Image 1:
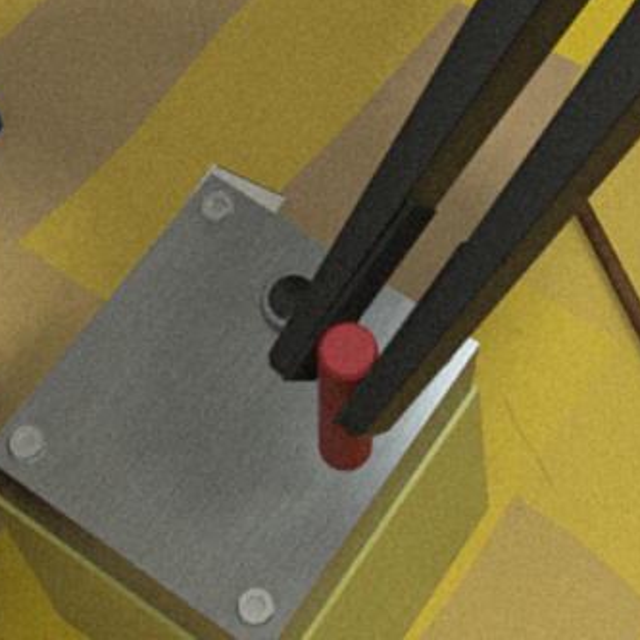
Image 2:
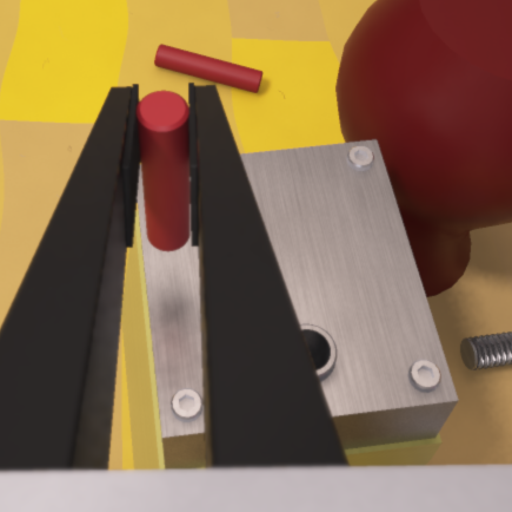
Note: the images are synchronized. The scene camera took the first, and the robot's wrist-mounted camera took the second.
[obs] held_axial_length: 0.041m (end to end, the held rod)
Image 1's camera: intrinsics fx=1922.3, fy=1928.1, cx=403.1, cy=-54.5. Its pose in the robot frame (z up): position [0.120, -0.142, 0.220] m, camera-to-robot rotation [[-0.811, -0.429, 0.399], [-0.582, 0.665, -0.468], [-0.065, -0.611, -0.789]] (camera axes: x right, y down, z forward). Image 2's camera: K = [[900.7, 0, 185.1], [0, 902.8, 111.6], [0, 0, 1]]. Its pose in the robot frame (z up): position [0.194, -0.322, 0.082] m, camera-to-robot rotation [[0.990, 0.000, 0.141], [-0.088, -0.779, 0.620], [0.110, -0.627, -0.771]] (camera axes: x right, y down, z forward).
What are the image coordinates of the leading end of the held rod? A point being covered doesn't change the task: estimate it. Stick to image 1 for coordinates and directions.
[345, 446]
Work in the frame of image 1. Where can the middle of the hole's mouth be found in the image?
[293, 298]
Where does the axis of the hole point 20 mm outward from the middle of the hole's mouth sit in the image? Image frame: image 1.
[292, 249]
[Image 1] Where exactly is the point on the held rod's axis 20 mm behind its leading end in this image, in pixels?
[346, 401]
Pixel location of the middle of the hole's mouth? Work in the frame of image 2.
[308, 349]
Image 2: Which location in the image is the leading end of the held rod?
[168, 234]
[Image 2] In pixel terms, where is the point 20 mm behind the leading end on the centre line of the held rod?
[165, 178]
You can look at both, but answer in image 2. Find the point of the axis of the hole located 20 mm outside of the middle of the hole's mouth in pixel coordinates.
[319, 305]
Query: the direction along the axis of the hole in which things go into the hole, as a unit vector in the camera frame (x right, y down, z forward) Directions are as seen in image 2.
[0.01, 0.62, 0.79]
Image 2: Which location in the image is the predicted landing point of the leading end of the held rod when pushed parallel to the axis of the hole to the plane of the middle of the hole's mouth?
[170, 270]
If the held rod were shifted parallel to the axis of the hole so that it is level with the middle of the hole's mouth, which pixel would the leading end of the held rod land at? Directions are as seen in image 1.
[344, 477]
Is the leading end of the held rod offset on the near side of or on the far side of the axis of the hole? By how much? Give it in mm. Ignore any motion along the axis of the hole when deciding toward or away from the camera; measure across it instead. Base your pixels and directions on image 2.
15.0 mm to the far side
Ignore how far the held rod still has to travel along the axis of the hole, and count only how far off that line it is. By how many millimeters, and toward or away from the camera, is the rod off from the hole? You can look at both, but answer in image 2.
15.0 mm away from the camera.
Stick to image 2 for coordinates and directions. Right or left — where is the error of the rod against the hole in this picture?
Left
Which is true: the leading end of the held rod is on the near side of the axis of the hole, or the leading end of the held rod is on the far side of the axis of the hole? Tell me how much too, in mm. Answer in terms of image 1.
32.4 mm to the near side
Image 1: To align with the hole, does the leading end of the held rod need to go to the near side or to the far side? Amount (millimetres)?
32.4 mm to the far side
